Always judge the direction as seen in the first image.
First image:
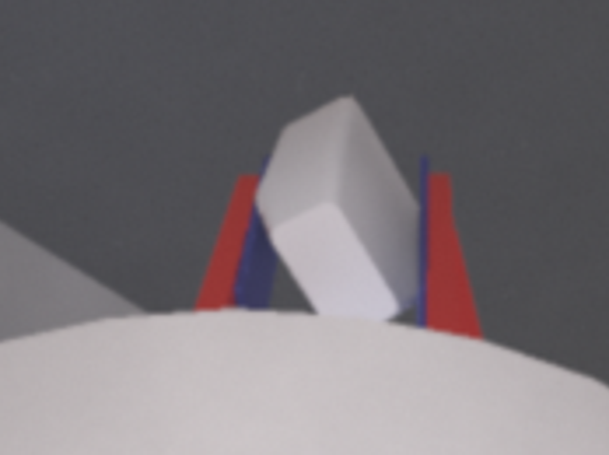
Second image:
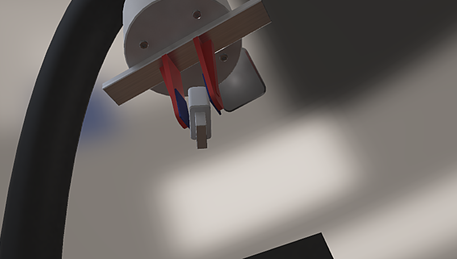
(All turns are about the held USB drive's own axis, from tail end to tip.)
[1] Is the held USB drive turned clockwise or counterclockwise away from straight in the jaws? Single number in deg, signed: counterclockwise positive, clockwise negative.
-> 28
